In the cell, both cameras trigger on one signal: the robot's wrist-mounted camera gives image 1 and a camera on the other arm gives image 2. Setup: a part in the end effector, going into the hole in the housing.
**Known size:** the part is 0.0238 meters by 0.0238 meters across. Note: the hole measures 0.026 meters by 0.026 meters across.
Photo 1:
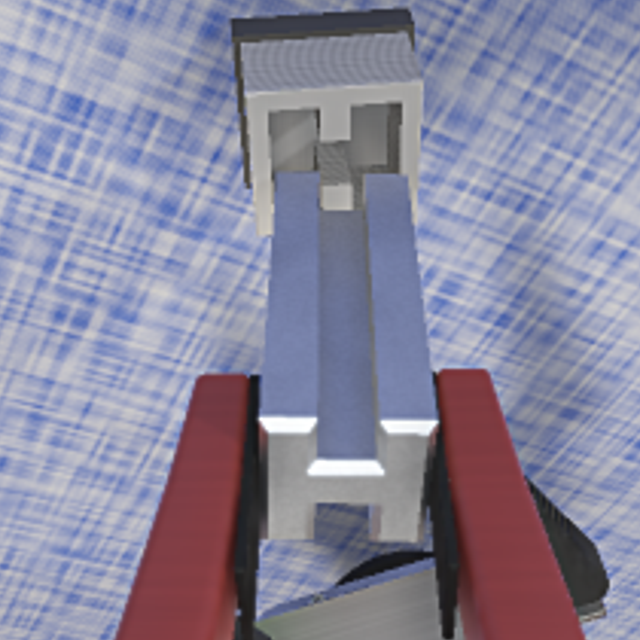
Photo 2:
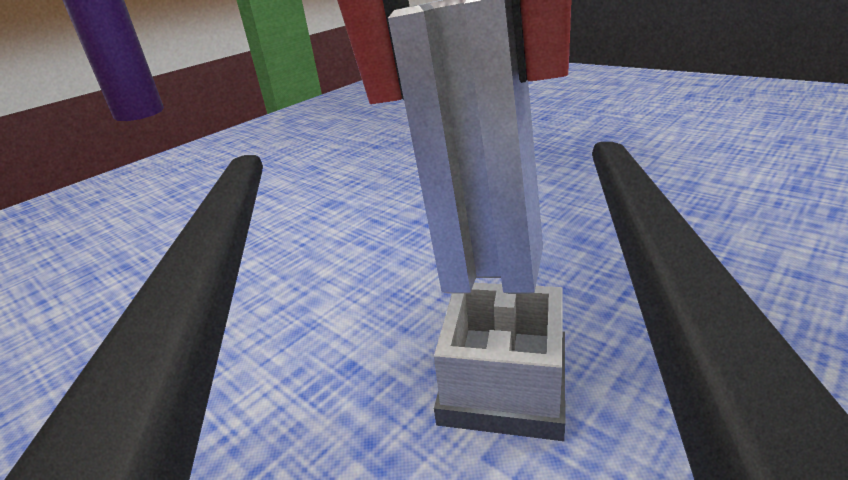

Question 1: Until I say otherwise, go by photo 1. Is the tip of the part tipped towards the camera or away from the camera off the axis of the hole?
Away
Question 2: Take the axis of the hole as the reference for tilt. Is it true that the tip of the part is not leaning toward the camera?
Yes
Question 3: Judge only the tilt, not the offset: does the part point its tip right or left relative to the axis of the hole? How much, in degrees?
Right, 5 deg
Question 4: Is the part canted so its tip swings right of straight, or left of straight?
Right
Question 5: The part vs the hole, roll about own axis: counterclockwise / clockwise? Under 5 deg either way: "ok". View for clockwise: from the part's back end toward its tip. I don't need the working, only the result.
ok
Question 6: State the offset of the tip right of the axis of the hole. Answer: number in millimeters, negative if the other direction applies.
-1.5
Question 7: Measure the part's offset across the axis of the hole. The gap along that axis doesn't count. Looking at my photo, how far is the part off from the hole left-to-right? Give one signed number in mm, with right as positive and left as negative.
-1.5 mm
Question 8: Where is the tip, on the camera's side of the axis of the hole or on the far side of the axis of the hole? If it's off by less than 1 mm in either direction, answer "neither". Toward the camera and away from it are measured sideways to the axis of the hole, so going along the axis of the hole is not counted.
Far side
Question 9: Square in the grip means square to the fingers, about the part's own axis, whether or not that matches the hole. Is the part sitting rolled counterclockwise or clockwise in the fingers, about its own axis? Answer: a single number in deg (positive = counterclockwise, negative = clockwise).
-3
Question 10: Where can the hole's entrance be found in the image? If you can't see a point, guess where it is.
(336, 163)
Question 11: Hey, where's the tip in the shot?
(339, 225)
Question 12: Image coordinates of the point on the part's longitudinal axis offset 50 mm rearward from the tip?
(343, 400)
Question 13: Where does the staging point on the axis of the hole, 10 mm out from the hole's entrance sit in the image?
(341, 192)
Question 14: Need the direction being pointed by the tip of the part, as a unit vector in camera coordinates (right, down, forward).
[-0.01, -0.61, 0.79]
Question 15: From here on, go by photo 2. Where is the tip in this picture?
(495, 272)
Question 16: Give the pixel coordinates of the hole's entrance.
(502, 318)
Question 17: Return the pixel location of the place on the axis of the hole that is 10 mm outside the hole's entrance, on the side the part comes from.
(501, 291)
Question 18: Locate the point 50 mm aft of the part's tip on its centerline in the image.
(469, 85)
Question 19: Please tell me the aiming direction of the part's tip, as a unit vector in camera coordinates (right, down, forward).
[0.18, 0.89, 0.42]
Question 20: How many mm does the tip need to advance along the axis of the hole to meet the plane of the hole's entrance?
17.9 mm
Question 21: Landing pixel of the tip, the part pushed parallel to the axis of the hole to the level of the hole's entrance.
(497, 322)
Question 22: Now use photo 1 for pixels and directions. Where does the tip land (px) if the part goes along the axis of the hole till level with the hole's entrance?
(329, 171)
